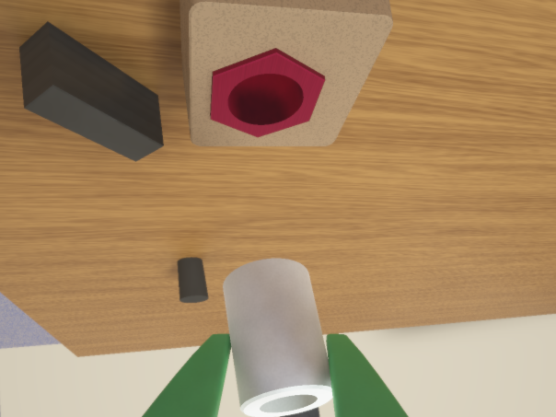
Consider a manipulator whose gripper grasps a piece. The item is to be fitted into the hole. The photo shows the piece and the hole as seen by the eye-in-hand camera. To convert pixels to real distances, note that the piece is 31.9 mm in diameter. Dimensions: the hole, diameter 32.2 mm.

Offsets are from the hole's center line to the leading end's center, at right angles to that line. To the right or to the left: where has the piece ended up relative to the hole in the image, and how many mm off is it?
To the left, 9.4 mm
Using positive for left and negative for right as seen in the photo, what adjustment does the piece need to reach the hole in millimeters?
-9.4 mm
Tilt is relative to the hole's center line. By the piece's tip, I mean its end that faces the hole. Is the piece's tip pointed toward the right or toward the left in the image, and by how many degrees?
Toward the left, 3°
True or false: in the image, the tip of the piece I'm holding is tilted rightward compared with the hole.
False
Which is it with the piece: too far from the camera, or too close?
Too close to the camera, 16.7 mm.
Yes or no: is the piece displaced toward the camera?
Yes
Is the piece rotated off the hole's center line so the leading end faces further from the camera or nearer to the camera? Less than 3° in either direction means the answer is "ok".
Further
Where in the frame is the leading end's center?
(266, 283)
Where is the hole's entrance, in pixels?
(265, 101)
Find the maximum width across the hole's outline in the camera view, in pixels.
76
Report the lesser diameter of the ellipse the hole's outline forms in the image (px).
51
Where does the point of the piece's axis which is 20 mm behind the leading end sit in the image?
(275, 332)
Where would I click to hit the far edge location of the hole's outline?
(268, 124)
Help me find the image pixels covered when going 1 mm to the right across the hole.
2.4
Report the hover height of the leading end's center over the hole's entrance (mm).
82.7
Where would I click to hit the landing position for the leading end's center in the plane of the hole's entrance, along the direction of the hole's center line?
(238, 75)
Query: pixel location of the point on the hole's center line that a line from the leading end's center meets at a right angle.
(292, 291)
